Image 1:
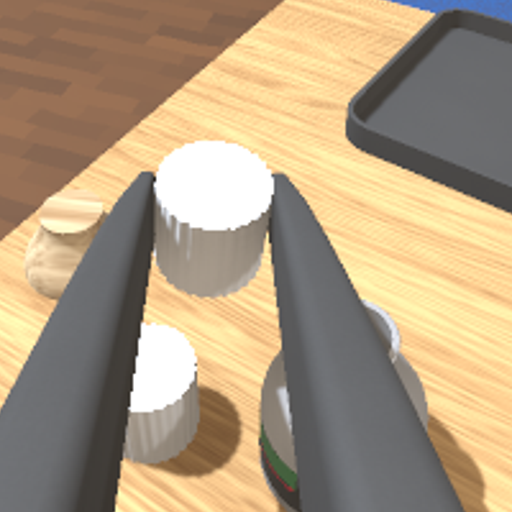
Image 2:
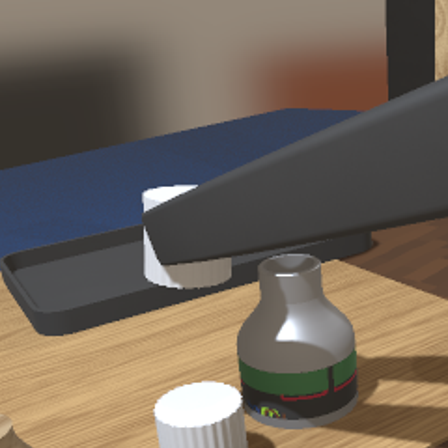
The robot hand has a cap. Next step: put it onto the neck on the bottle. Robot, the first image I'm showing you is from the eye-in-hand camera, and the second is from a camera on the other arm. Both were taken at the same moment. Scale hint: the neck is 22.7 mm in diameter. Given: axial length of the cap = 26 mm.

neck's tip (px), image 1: [353, 333]
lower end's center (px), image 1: [208, 251]
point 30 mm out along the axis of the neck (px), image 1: [365, 249]
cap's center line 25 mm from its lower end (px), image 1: [214, 186]
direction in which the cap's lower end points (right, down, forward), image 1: [-0.09, 0.74, 0.66]
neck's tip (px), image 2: [289, 263]
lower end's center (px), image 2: [188, 274]
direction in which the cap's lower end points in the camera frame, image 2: [-0.04, 0.95, 0.31]
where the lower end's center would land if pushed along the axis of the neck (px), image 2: [191, 296]
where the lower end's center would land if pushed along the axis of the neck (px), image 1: [209, 271]
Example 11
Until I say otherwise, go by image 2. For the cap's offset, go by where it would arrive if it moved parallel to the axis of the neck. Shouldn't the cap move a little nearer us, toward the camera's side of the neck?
No
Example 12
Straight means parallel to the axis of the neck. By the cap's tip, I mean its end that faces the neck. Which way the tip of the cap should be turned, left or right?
It should be turned to the right.
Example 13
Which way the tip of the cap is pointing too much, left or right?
It points too much to the left.
